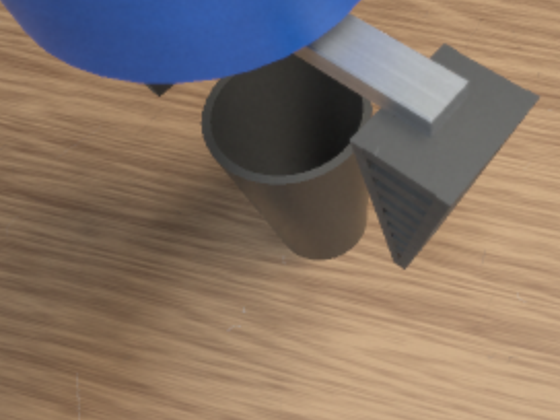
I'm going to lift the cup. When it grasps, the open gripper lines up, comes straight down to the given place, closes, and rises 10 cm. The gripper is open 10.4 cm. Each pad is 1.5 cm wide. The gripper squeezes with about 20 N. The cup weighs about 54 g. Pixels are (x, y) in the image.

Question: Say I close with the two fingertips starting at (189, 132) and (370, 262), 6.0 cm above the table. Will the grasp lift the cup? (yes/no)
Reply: yes
